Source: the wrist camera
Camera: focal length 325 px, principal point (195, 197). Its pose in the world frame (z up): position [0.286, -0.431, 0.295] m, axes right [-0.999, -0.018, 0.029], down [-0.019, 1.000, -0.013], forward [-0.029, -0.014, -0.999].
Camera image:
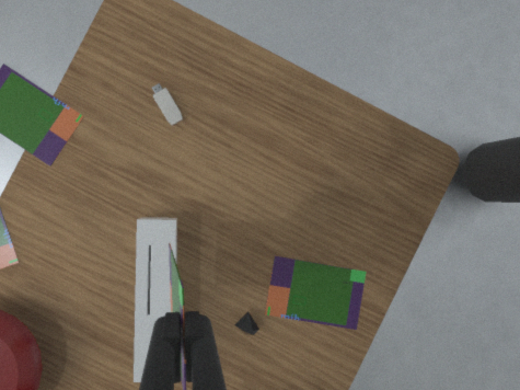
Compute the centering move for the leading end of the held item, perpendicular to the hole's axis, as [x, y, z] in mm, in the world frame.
[17.9, 6.6, 0.0]

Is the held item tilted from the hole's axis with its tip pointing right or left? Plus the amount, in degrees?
left, 7 deg

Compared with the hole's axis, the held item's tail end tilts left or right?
right

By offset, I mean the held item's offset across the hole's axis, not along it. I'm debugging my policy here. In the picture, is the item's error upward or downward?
Upward

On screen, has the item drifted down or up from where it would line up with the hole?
Up

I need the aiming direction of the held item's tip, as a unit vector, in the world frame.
[0.12, -0.11, -0.99]

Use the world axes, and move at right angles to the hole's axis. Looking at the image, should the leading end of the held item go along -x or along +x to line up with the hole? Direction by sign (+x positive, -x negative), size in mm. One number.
17.9

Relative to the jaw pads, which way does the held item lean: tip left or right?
left

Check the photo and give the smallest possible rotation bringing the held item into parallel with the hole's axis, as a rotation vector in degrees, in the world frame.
[6, 7, 0]

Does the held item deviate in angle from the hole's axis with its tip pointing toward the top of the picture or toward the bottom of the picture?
up

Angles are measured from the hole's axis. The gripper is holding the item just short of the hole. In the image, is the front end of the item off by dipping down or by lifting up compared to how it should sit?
up

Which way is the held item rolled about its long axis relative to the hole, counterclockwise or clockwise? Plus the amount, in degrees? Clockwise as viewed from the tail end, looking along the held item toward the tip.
counterclockwise, 3 deg

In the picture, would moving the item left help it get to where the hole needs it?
Yes

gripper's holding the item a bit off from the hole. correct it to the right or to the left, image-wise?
to the left

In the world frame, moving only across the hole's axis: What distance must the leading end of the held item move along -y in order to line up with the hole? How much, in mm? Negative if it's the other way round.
-6.6
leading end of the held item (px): (170, 279)
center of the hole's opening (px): (149, 280)
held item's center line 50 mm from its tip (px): (176, 310)
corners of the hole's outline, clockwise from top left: (148, 246), (151, 246), (149, 314), (147, 314)
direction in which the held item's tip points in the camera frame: [-0.15, -0.10, 0.98]

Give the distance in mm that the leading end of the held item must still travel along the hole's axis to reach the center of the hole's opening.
Unclear from nearly end-on: about 11 to 39 mm. A look from the side would settle it.
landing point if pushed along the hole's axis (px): (172, 272)
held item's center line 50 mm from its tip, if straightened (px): (166, 301)
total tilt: 9 deg
